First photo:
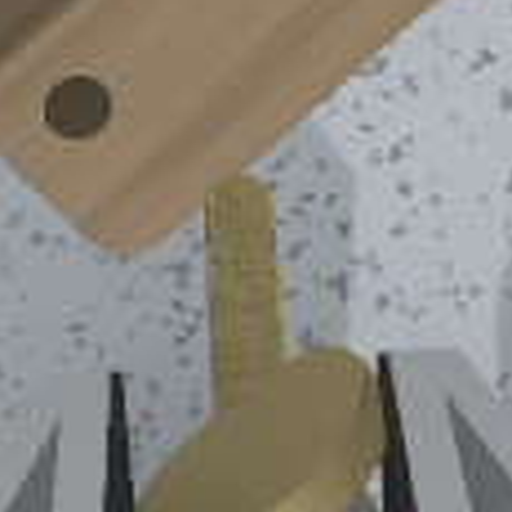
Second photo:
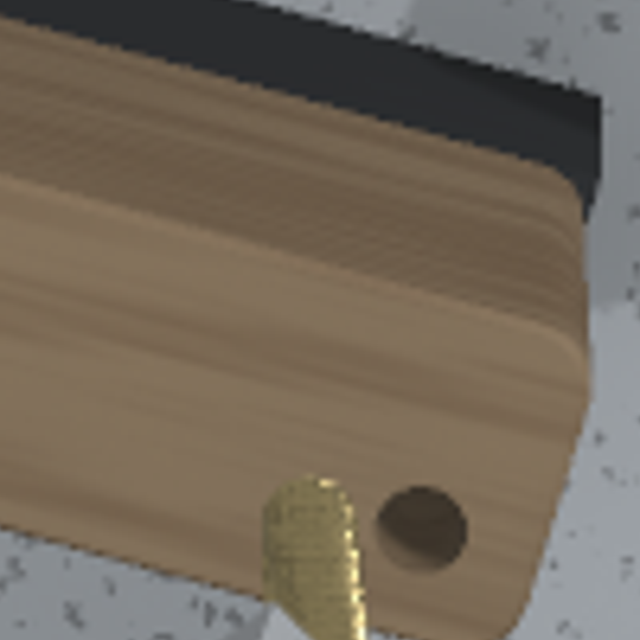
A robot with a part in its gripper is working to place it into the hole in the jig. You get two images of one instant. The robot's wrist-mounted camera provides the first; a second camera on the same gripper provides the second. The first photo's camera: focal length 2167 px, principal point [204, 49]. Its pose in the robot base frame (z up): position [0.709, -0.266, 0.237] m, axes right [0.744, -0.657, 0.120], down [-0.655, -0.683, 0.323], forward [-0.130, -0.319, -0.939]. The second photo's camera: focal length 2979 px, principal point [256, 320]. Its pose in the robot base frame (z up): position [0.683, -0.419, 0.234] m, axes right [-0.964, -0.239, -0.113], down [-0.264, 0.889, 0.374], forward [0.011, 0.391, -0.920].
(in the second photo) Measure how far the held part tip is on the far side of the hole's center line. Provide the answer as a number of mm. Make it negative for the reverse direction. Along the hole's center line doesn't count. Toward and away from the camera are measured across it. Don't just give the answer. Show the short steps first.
The second photo: tip at [308, 516], hole at [421, 530]
The first photo: tip at [238, 202], hole at [78, 108]
Let g be the gap along the axis, d the offset away from the second photo's camera, and s the offset to the right in the second photo
s ≈ -7.5 mm
In the second photo it looks -0.1 mm out along the axis: 0.36 g + 0.93 d + 0.05 s = -0.1
In the first photo it looks 11.8 mm out along the axis: 0.43 g - 0.75 d + 0.5 s = 11.8
Solving: g = 21.9 mm, d = -8.2 mm
Answer: -8.2

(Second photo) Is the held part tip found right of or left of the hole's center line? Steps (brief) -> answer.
Tip at [308, 516], hole at [421, 530]
Gap along the axis ≈ 21.8 mm
Pushed straight in, it lands at [332, 404]
Its miss has a component of 107.2 px left
Scale that way ≈ 14.37 px/mm
Offset = 107.2 / 14.37 = 7.5 mm
Answer: left

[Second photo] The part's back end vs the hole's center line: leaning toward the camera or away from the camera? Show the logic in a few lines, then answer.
Tip at [308, 516]
10 mm back along its center line: [314, 595]
If it were straight, that would be at [296, 576]
The difference has a component of 16.7 px away from the camera
At about 15.66 px/mm, that's 16.7 / 15.66 = 1.1 mm
Its back end leans asin(1.1 / 10) = 6° that way, so its tip points toward the camera
Answer: away

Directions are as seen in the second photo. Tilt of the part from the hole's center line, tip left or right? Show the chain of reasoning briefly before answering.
Tip at [308, 516]
10 mm back along its center line: [314, 595]
If it were straight, that would be at [296, 576]
The difference has a component of 20.8 px right
At about 16.89 px/mm, that's 20.8 / 16.89 = 1.2 mm
Its back end leans asin(1.2 / 10) = 7° that way, so its tip points left
Answer: left
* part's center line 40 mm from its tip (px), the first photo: [256, 478]
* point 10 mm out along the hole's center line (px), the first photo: [92, 153]
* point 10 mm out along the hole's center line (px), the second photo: [415, 584]
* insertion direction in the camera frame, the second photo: [0.09, -0.29, 0.95]
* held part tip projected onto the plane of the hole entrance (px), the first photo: [193, 99]

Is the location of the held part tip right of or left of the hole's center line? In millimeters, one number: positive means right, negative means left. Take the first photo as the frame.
10.5

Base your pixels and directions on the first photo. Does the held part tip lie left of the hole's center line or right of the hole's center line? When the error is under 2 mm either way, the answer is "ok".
right
